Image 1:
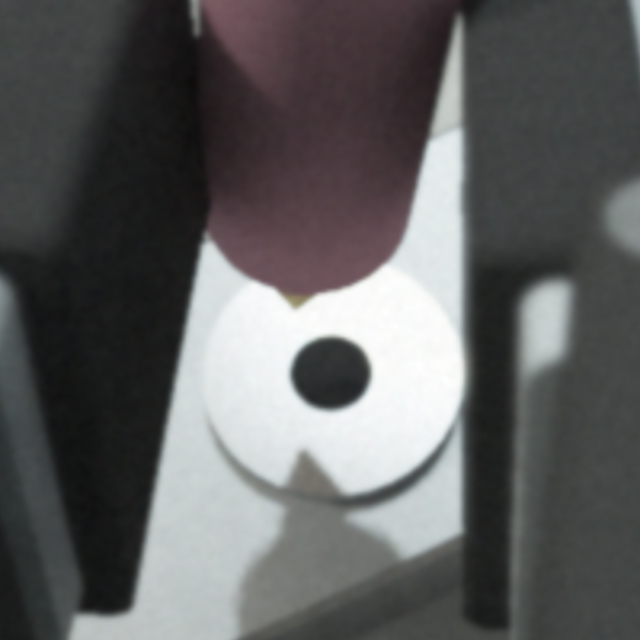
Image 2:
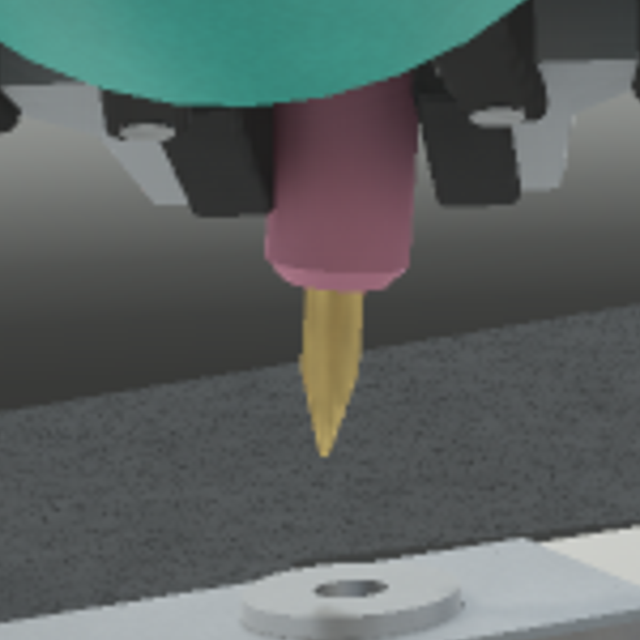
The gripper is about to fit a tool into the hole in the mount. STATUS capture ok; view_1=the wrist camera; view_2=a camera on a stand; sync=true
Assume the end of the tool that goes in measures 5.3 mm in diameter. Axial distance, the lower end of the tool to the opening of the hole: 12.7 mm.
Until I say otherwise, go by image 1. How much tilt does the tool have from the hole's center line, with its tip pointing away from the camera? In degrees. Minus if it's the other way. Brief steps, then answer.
If it were straight, the tool would be seen about 23° from end-on
It's seen about 22° from end-on
Its rear end leans 23 - 22 = 1° toward the camera, so its tip points away from the camera
=> 1

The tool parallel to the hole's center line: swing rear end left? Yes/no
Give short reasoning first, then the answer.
Tip at (295, 307)
30 mm back along its center line: (316, 109)
If it were straight, that would be at (250, 103)
The difference has a component of 62.8 px right
At about 17.73 px/mm, that's 62.8 / 17.73 = 3.5 mm
Its rear end leans asin(3.5 / 30) = 7° that way, so its tip points left
=> yes

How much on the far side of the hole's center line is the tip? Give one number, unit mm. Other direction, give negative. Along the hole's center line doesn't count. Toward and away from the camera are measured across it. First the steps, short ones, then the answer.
Image 1: tip at (295, 307), hole at (331, 372)
Image 2: tip at (324, 455), hole at (350, 588)
Let g be the gap along the axis, d the offset away from image 1's camera, and s the offset to the right in image 1
s ≈ -1.6 mm
In image 1 it looks 5.2 mm out along the axis: 0.35 g + 0.94 d + 0.02 s = 5.2
In image 2 it looks 12.4 mm out along the axis: 0.97 g + 0.24 d + 0.03 s = 12.4
Solving: g = 12.6 mm, d = 0.9 mm
=> 0.9

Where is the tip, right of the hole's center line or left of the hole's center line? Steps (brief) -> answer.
Tip at (295, 307), hole at (331, 372)
Gap along the axis ≈ 12.7 mm
Pushed straight in, it lands at (309, 367)
Its miss has a component of 20.6 px left
Scale that way ≈ 12.63 px/mm
Offset = 20.6 / 12.63 = 1.6 mm
=> left
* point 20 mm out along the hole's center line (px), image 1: (311, 272)
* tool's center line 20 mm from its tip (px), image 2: (338, 242)
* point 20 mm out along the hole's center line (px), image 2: (338, 377)
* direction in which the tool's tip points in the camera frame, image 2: [-0.08, 0.97, 0.21]
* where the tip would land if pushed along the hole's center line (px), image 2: (332, 588)
